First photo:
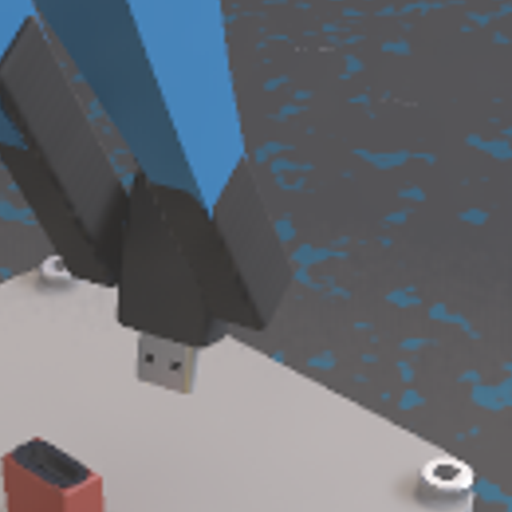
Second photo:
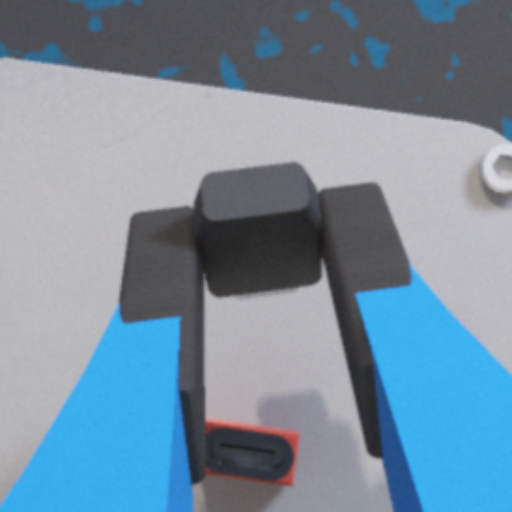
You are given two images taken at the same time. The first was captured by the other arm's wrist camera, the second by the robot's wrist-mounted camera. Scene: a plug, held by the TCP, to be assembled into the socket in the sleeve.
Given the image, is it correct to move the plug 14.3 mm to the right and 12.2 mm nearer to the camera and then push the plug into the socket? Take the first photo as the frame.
No. That move goes the wrong way. Swing the plug's rear end 9.4° to the left and 13.2° nearer to the camera, pivoting on its tip. Turn it 15.2° clockwise, as seen from its rear end. Move the plug 14.3 mm to the left and 12.2 mm nearer to the camera. Then guide it straight in.
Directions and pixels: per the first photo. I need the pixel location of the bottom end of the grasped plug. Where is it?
(165, 385)
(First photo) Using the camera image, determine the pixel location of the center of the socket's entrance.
(50, 463)
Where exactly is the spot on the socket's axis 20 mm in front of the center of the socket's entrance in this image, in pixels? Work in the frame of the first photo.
(35, 319)
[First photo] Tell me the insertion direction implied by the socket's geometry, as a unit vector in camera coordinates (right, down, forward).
[0.03, 0.83, 0.55]
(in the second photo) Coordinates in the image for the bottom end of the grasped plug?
(266, 286)
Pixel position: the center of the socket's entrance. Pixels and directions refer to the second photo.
(246, 453)
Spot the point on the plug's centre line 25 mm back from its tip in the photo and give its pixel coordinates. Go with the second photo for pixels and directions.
(256, 204)
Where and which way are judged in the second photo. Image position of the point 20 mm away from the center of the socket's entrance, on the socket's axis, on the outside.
(242, 465)
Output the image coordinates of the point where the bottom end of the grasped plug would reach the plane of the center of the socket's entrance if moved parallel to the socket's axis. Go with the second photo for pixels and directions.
(266, 287)
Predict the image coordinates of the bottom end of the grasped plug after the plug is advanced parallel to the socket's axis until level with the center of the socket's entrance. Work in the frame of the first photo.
(165, 394)
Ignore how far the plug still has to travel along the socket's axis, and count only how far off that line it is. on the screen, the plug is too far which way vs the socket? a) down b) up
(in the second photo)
b
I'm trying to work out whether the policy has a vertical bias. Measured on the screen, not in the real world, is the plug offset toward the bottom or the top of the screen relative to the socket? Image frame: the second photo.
Top
